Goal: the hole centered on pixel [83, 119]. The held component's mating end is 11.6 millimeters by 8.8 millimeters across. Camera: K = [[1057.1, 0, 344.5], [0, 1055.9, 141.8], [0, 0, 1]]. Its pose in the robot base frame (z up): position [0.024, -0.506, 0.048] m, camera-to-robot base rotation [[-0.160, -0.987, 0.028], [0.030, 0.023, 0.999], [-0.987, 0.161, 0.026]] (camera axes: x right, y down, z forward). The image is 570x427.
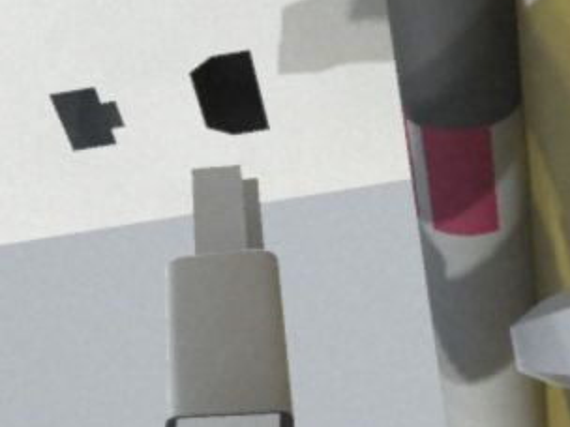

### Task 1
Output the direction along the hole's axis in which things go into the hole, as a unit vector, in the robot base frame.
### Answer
[0.71, 0.71, 0.00]
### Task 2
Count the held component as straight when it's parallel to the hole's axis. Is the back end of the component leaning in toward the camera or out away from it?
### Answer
away
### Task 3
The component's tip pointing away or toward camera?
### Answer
toward
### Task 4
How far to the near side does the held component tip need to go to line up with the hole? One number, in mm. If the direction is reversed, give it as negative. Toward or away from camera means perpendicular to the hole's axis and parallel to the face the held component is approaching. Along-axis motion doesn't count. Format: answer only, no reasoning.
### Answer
-7.3
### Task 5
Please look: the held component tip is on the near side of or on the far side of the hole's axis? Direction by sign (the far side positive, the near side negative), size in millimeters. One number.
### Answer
-7.3
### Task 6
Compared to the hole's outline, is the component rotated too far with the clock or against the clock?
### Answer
with
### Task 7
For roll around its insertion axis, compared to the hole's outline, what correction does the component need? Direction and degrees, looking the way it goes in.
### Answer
Counterclockwise 8.2°
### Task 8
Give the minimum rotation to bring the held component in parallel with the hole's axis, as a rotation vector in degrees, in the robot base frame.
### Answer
[0, 0, 9]
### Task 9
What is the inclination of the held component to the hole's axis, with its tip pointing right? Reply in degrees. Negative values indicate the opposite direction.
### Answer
-3.4
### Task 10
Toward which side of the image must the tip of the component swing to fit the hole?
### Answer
Right
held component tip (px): (219, 190)
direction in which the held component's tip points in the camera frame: [-0.12, -0.79, 0.61]
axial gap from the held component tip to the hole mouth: 20.9 mm
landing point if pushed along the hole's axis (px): (218, 93)
